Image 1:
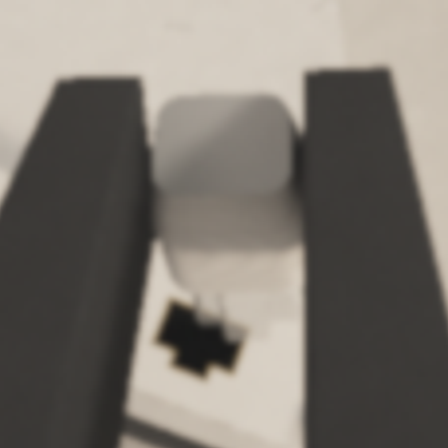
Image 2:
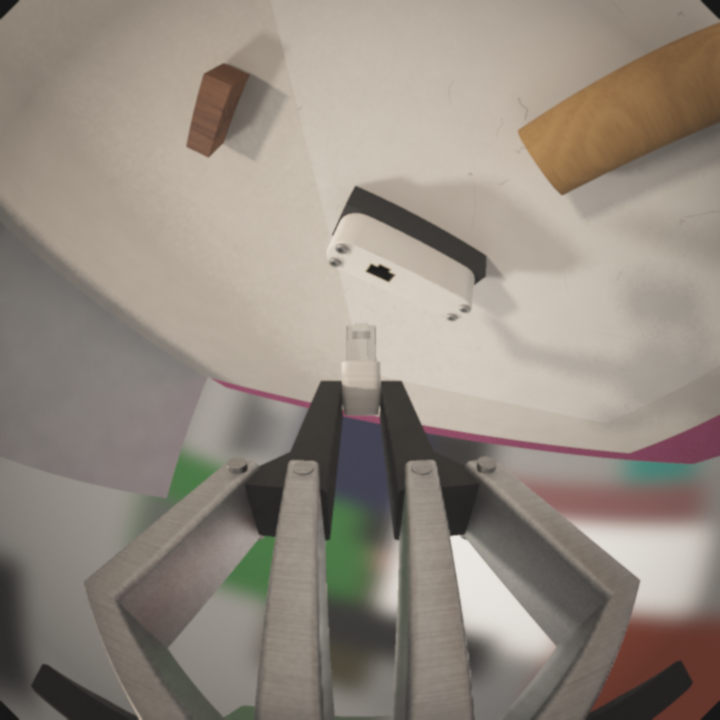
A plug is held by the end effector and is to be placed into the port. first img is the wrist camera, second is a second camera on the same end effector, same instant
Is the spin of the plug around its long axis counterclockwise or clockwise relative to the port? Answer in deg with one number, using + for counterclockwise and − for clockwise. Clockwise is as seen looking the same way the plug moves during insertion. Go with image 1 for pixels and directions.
19
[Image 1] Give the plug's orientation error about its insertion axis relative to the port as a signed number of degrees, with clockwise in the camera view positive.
-19°
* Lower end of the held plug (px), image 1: (249,297)
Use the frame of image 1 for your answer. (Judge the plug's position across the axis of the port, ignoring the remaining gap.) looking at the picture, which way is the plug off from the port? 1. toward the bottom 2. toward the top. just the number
1
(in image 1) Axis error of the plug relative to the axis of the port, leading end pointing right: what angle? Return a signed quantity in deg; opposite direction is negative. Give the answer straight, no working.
15
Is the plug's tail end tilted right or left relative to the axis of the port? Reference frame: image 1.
Left
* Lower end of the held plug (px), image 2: (361,327)
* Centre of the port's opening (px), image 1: (201,336)
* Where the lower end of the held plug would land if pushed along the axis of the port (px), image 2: (378,270)
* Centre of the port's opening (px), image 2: (380,273)
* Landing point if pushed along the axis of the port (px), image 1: (207,346)
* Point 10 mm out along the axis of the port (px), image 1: (213,321)
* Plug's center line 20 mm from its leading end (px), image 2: (361,375)
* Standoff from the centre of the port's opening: 30.5 mm
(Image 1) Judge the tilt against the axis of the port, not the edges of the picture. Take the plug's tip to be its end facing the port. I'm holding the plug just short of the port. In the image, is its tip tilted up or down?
Down
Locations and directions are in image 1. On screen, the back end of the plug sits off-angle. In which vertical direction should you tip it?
Down
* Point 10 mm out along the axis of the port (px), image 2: (375,290)
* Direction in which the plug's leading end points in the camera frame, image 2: [0.00, -0.98, 0.21]
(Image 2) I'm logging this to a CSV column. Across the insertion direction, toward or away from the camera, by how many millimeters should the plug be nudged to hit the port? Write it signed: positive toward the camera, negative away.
-1.4
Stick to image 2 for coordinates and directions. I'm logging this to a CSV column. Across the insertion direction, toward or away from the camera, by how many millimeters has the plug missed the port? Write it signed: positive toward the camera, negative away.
1.4
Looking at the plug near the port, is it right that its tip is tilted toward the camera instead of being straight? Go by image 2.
Yes
